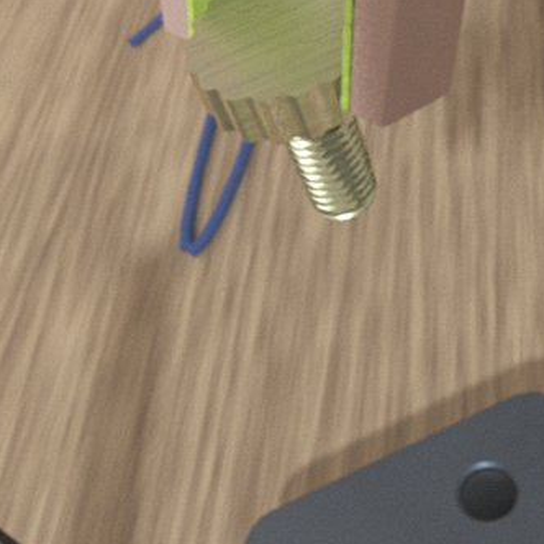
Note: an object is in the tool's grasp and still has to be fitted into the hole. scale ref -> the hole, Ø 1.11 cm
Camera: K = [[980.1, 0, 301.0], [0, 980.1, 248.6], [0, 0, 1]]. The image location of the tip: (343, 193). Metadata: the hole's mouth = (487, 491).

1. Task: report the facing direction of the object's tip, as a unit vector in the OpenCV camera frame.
[0.26, 0.58, 0.77]

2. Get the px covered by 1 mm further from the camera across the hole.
4.9

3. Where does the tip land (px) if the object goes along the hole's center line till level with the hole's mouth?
(456, 463)

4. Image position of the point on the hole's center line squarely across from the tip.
(383, 222)

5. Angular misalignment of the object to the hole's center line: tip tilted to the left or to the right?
Left

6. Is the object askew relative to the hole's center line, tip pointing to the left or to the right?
Left

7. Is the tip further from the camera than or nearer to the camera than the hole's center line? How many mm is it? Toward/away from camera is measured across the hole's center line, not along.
Further, 8 mm

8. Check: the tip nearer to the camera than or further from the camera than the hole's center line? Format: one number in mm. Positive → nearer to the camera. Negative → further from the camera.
-8

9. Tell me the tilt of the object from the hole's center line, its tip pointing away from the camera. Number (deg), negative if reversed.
4

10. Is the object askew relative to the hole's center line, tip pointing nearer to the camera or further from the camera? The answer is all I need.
Further

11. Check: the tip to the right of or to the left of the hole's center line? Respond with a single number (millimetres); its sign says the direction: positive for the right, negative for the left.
-4
